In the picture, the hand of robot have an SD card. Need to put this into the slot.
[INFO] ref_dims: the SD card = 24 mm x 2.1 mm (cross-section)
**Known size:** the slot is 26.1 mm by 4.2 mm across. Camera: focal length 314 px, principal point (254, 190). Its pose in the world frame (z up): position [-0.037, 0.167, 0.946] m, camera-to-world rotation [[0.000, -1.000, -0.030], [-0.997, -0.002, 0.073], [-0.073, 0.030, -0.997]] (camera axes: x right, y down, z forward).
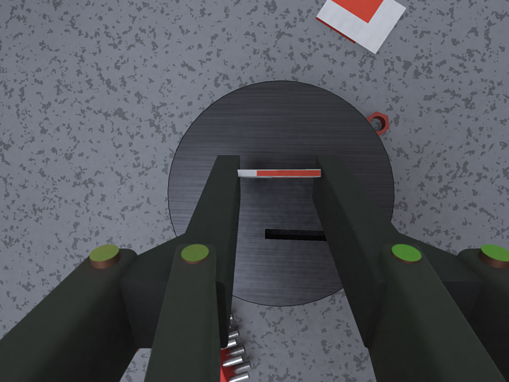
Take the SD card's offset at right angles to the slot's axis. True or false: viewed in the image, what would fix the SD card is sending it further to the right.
True
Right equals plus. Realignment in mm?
7.6 mm
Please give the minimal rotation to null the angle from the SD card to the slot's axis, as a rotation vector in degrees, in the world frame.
[0, 0, 0]
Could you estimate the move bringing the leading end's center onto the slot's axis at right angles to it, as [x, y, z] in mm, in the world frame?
[-24.4, -7.6, 0.0]
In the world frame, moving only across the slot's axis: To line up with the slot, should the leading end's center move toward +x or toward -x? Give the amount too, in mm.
24.4 mm -x
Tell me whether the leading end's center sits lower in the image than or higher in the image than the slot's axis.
Higher
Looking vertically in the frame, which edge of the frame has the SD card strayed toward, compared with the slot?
The top edge
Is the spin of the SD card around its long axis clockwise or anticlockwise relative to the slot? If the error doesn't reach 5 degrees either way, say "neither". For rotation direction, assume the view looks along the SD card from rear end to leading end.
neither
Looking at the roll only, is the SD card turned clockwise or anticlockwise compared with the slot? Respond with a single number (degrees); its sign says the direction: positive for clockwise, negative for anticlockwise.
-1
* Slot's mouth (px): (296, 234)
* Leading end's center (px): (278, 175)
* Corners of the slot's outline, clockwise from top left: (265, 228), (328, 230), (328, 241), (264, 238)
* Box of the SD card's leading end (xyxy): [247, 172, 309, 178]
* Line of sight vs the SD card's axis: 1 degree
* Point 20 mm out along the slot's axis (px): (300, 244)
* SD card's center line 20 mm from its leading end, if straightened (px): (278, 174)
